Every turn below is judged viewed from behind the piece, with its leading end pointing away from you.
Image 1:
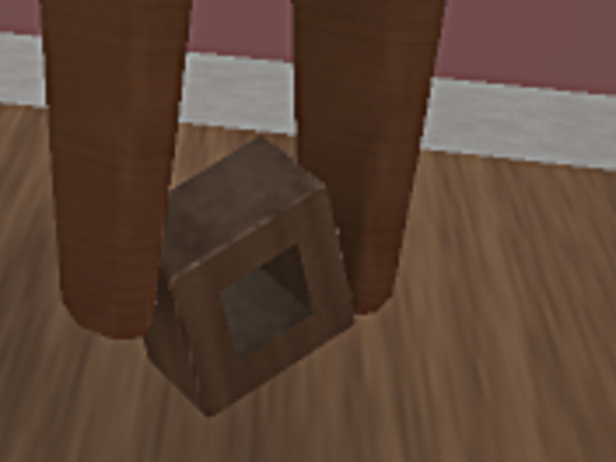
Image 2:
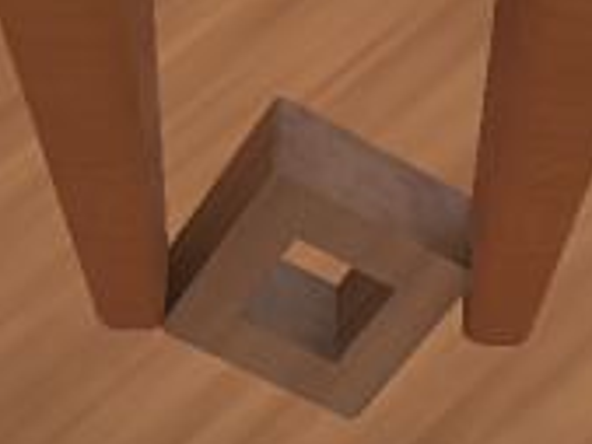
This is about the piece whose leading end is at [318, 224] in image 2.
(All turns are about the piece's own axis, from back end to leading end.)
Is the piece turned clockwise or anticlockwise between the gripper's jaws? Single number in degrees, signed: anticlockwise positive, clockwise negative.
-30
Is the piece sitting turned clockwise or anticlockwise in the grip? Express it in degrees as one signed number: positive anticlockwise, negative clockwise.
-30
